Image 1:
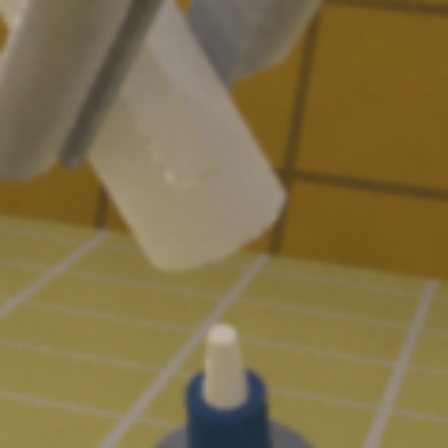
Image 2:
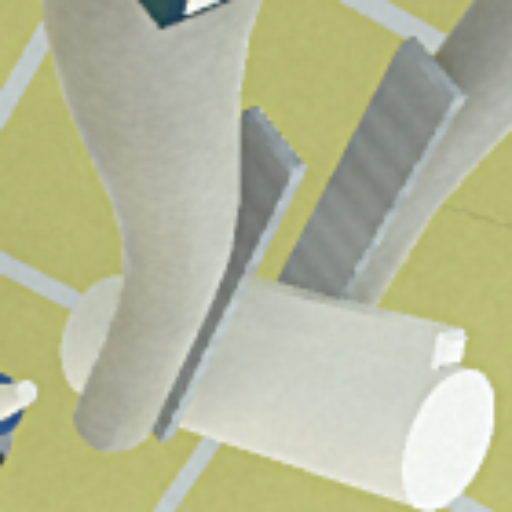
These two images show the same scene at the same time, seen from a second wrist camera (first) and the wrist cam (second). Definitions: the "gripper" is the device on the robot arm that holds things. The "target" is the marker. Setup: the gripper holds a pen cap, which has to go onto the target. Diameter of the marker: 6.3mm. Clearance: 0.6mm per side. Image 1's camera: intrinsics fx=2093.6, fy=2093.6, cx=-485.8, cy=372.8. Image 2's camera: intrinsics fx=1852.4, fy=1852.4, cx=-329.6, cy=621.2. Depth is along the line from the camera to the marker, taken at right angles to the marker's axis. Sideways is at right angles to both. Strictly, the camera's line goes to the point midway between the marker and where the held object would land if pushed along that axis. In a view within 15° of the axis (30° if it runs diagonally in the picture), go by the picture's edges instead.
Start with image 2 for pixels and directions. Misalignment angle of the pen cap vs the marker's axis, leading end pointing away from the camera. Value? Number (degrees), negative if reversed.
-12
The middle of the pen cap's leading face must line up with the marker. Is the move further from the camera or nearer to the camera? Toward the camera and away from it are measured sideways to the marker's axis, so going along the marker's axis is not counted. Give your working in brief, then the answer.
Image 2: leading end at (102, 335), marker at (26, 391)
Image 1: leading end at (219, 230), marker at (222, 334)
Let g be the gap along the axis, d the offset away from image 2's camera, and s the offset downward in image 2
s ≈ -2.1 mm
In image 2 it looks 6.9 mm out along the axis: 0.48 g + 0.88 d + 0.01 s = 6.9
In image 1 it looks 7.0 mm out along the axis: 0.69 g - 0.38 d + 0.61 s = 7.0
Solving: g = 12.6 mm, d = 1.0 mm
Answer: nearer
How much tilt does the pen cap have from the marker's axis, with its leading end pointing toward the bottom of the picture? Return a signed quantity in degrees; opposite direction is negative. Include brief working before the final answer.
Leading end at (102, 335)
30 mm back along its center line: (434, 436)
If it were straight, that would be at (338, 243)
The difference has a component of 218.8 px toward the bottom of the picture
At about 15.38 px/mm, that's 218.8 / 15.38 = 14.2 mm
Its back end leans asin(14.2 / 30) = 28° that way, so its leading end points toward the top of the picture
Answer: -28
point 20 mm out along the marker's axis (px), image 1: (208, 122)
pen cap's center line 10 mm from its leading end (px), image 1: (146, 108)
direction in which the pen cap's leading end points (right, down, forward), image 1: [0.56, 0.79, 0.26]
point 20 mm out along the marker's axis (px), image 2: (149, 347)
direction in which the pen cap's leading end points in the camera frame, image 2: [-0.56, -0.34, 0.75]
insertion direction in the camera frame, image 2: [-0.27, 0.05, 0.96]
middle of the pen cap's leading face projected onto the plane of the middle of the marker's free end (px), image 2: (29, 364)
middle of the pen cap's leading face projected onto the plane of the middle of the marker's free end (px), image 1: (226, 358)
